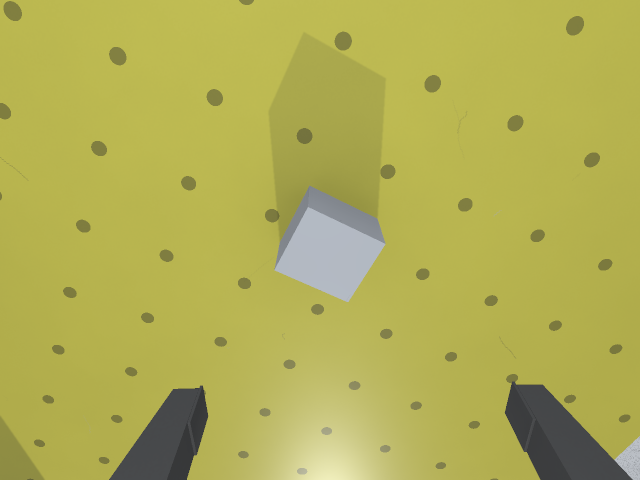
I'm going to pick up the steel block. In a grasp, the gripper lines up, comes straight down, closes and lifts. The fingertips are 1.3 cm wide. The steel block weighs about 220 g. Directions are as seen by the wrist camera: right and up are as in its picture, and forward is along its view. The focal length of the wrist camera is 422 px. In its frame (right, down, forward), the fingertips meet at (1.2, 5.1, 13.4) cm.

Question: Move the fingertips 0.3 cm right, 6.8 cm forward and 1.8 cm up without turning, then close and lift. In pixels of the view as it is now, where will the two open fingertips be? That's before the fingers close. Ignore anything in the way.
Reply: (249, 308) and (450, 306)

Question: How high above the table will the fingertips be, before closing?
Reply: 0.8 cm

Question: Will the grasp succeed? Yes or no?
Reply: No
